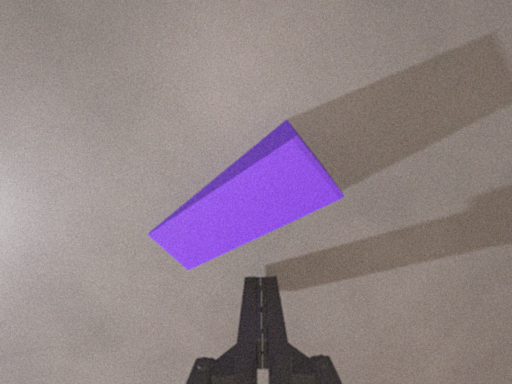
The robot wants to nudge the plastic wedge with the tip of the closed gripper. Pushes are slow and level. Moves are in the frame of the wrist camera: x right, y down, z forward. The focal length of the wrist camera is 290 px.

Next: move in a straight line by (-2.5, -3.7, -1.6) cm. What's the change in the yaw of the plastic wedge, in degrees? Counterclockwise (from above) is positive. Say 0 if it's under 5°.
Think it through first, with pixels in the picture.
The push goes from (261, 289) to (211, 227).
In the picture, it goes mostly up.
The center of mass is at (251, 195). Projected to the push's height, it's at (252, 190).
The push's line passes left of the center of mass.
Pushing up, left of the center of mass, turns it clockwise.
Answer: -26
